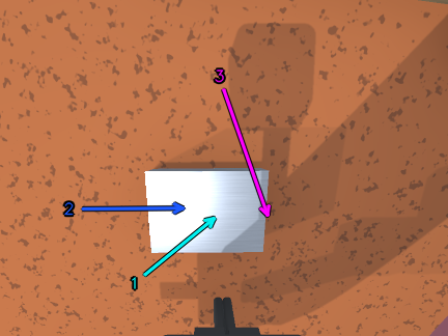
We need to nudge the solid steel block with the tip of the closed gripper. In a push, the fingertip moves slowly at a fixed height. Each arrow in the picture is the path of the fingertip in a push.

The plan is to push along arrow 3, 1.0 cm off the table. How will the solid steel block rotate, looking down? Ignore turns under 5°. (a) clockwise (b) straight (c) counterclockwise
a
